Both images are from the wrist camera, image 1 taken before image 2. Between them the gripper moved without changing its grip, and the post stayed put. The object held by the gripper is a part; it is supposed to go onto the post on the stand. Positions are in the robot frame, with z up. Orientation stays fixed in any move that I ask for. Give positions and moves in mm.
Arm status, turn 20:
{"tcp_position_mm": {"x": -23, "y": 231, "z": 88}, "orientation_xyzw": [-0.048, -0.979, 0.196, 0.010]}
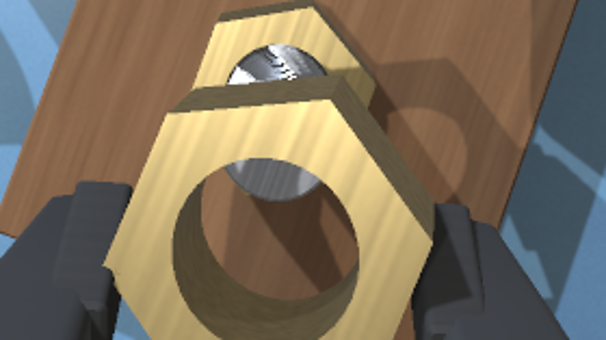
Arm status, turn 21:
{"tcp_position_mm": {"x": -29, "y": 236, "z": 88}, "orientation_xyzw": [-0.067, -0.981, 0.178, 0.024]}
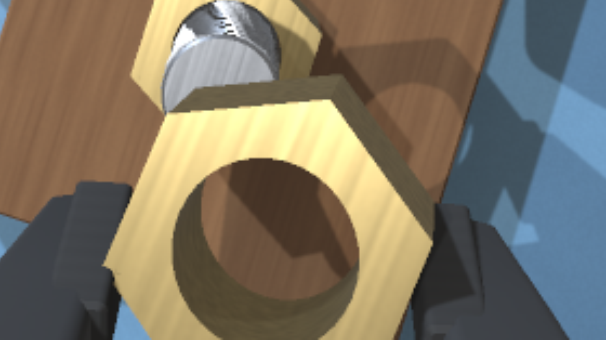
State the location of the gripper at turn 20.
{"x": -23, "y": 231, "z": 88}

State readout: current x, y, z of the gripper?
{"x": -29, "y": 236, "z": 88}
